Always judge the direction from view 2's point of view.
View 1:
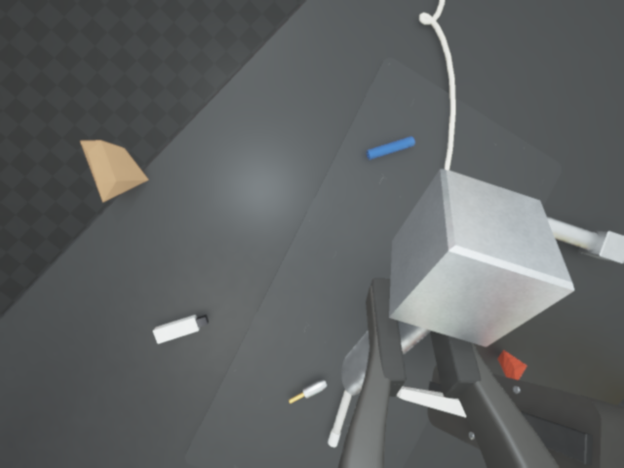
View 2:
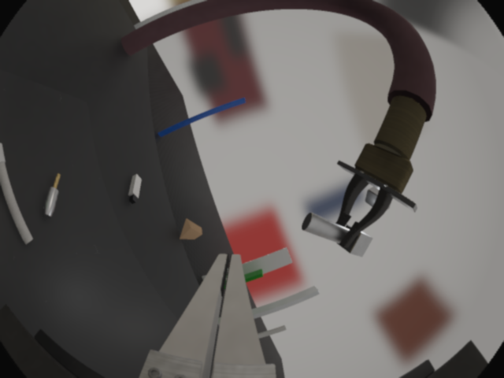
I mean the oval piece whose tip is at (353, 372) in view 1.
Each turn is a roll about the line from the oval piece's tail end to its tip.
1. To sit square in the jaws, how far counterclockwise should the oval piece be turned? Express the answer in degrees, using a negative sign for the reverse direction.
-9
